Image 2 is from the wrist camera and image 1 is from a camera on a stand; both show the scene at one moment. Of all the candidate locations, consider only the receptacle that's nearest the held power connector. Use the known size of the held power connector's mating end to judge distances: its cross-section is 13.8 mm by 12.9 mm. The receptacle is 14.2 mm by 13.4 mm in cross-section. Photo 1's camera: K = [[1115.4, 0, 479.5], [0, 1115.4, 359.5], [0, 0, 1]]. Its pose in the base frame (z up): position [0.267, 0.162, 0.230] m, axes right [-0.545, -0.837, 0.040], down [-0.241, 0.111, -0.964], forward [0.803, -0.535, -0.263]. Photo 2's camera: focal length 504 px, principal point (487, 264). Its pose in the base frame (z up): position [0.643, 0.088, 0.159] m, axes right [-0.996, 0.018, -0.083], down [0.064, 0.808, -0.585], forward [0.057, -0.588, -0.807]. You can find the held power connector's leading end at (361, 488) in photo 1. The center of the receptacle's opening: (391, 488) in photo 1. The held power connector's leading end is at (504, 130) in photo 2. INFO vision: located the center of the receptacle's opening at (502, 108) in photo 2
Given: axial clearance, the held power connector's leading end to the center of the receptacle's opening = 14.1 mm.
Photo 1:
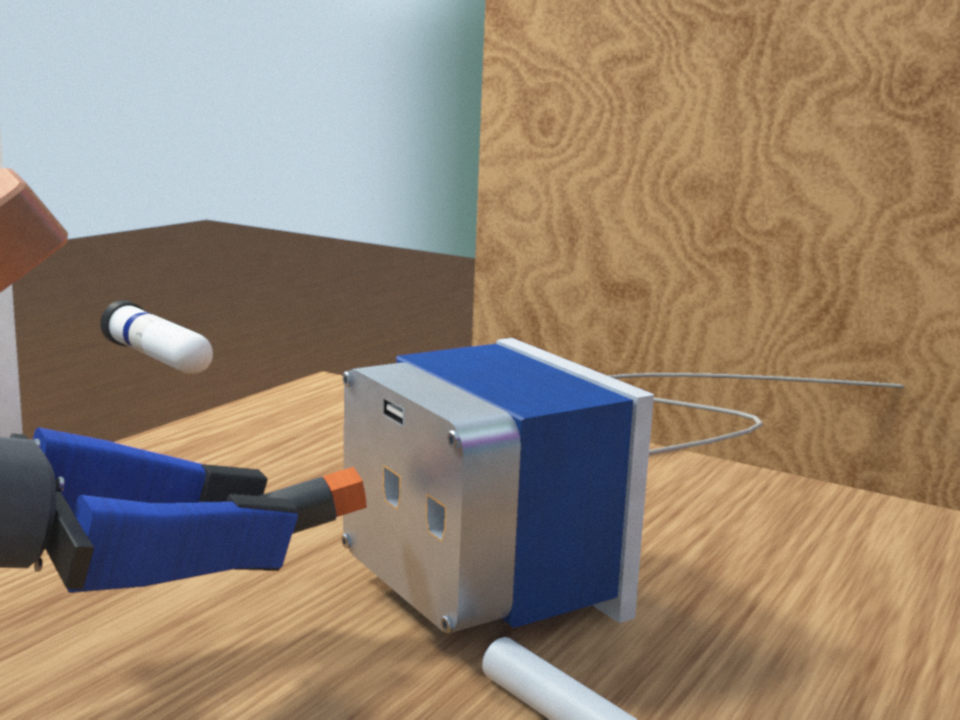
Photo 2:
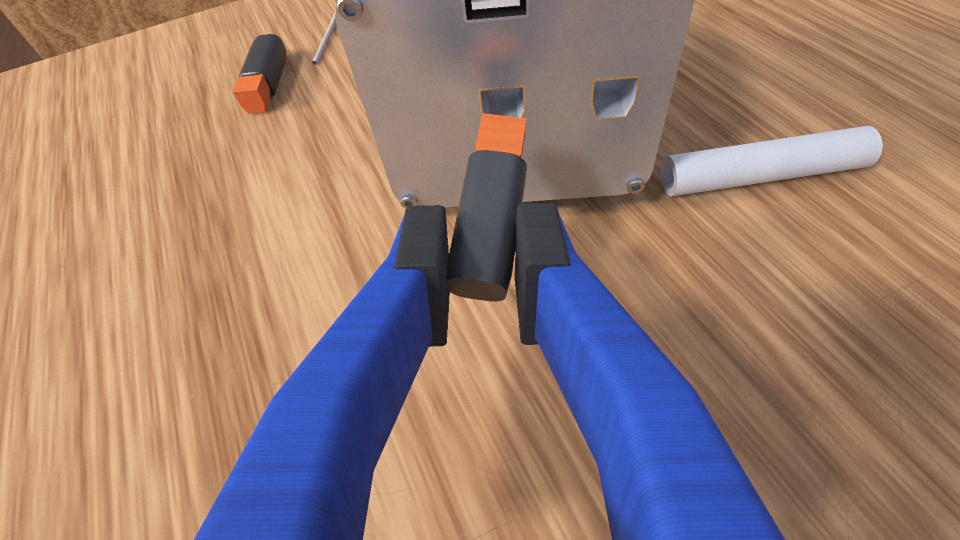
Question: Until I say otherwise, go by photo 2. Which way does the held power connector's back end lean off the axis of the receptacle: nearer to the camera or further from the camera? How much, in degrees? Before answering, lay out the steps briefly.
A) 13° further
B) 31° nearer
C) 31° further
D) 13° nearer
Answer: If it were straight, the held power connector would be seen about 39° from end-on
It's seen about 52° from end-on
Its back end leans 52 - 39 = 13° further from the camera, so its tip points nearer to the camera
Final answer: A
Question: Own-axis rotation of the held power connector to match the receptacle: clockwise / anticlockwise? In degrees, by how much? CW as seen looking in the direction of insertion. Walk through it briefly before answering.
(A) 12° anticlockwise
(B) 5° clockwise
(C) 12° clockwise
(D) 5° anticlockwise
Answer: Across its tip, its midline runs from (483, 127) to (525, 132)
Matched to the receptacle, that would run from (483, 129) to (525, 131)
So it's rolled about 5° clockwise
Final answer: D
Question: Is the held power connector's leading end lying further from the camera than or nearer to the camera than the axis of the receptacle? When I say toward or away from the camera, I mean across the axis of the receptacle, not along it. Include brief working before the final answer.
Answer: Photo 2: tip at (504, 130), receptacle at (502, 108)
Photo 1: tip at (361, 488), receptacle at (391, 488)
Let g be the gap along the axis, d the offset away from photo 2's camera, and s the offset to the right in photo 2
s ≈ 0.0 mm
In photo 2 it looks 6.4 mm out along the axis: 0.6 g + 0.8 d = 6.4
In photo 1 it looks 12.1 mm out along the axis: 0.89 g + 0.19 d - 0.41 s = 12.1
Solving: g = 14.2 mm, d = -2.6 mm
Final answer: Nearer
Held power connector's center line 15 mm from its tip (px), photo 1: (325, 499)
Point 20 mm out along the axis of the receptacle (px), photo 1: (347, 496)
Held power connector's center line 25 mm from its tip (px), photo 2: (491, 201)
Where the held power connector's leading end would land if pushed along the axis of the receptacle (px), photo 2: (502, 101)
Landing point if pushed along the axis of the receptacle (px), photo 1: (391, 482)
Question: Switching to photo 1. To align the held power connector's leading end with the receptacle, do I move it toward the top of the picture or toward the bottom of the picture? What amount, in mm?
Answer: Down, 2.3 mm
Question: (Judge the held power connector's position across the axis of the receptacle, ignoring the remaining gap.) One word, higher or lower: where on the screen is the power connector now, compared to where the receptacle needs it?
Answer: higher
